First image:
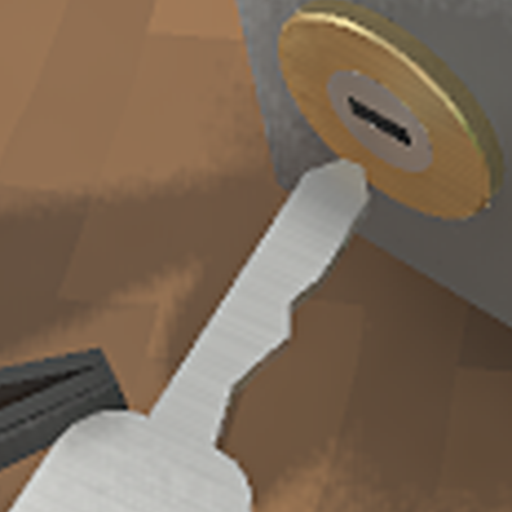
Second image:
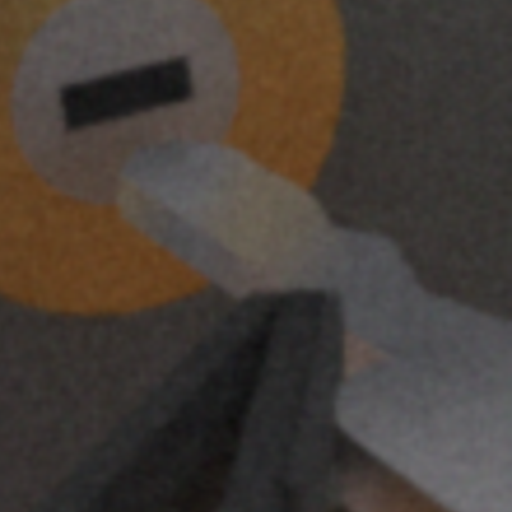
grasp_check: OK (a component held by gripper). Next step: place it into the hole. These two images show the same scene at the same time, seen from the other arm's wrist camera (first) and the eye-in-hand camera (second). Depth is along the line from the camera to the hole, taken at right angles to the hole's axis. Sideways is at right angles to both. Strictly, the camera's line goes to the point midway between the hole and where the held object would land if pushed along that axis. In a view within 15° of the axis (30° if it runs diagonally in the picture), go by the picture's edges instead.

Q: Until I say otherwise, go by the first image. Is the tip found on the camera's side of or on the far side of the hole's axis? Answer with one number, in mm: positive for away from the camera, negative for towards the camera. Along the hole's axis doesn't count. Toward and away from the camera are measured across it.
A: 2.5
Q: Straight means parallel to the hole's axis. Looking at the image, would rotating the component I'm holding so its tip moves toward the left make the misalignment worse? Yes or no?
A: Yes
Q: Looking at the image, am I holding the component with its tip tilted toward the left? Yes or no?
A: Yes
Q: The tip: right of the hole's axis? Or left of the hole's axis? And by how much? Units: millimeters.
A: Right, 1.4 mm
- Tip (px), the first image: (353,169)
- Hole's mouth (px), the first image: (379,121)
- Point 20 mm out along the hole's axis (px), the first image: (247,259)
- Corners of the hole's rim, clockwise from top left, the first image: (348,95), (408,130), (411,147), (351,112)
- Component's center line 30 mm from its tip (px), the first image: (198,417)
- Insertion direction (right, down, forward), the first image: [0.58, -0.66, 0.48]
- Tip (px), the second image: (156,164)
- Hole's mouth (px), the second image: (127,92)
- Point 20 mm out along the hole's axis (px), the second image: (226,207)
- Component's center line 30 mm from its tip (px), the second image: (438,350)
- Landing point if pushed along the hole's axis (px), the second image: (135,139)
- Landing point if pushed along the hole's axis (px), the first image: (382,139)
